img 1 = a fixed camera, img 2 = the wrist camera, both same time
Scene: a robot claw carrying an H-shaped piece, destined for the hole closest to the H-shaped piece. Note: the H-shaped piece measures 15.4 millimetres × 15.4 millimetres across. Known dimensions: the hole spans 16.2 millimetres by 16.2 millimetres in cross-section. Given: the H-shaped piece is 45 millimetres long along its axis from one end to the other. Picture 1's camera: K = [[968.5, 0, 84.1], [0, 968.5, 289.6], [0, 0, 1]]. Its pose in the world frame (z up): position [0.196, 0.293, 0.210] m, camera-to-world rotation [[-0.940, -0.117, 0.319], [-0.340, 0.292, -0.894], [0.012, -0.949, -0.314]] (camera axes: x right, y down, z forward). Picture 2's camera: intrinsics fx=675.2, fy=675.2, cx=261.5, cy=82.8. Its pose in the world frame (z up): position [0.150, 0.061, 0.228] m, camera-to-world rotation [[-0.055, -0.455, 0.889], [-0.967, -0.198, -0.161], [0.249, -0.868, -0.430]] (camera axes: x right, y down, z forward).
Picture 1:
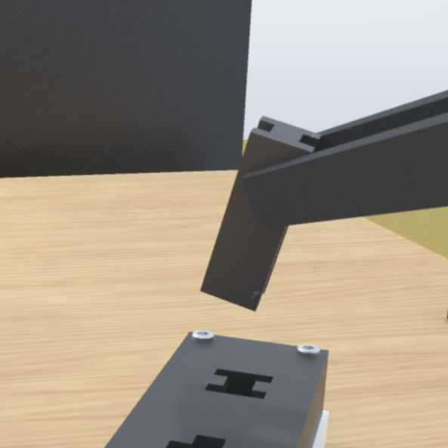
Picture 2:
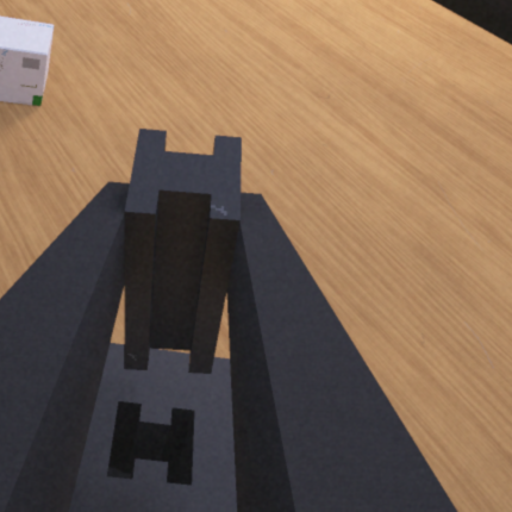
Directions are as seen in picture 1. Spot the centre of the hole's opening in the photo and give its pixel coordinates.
(239, 383)

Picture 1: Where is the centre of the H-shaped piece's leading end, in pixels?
(233, 289)

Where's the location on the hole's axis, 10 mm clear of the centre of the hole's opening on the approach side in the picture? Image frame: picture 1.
(241, 349)

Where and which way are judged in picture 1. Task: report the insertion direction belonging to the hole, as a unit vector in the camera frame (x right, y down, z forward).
[-0.01, 0.95, 0.31]

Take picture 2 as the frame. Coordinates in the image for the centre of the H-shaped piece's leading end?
(171, 330)

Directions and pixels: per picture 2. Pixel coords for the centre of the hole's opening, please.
(153, 441)

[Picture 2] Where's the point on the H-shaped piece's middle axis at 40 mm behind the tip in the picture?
(185, 194)

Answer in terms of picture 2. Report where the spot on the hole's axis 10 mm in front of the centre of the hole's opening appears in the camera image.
(162, 408)

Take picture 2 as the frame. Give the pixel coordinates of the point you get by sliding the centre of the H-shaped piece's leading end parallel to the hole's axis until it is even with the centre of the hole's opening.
(145, 427)

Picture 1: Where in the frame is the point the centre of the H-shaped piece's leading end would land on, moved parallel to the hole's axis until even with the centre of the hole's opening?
(227, 384)

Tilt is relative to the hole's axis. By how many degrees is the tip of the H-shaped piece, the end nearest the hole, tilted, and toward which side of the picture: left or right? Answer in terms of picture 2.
5° to the right

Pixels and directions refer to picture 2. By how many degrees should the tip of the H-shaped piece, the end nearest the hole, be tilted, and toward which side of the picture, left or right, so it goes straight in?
5° to the left

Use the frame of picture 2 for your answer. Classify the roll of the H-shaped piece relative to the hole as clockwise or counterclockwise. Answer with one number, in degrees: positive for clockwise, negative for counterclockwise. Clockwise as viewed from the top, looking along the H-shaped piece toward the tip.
0

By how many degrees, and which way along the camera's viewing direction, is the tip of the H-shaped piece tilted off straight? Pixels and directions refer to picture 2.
16° away from the camera

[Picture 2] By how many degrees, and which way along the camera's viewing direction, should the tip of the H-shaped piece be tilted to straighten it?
16° toward the camera

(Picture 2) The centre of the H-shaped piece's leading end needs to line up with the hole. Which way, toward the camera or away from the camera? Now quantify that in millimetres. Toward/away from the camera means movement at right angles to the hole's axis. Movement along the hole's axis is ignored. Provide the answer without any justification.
toward, 2.6 mm

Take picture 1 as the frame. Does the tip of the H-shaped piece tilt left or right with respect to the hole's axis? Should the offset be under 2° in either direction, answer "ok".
left

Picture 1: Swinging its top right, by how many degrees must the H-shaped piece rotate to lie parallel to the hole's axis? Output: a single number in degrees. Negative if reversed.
-13
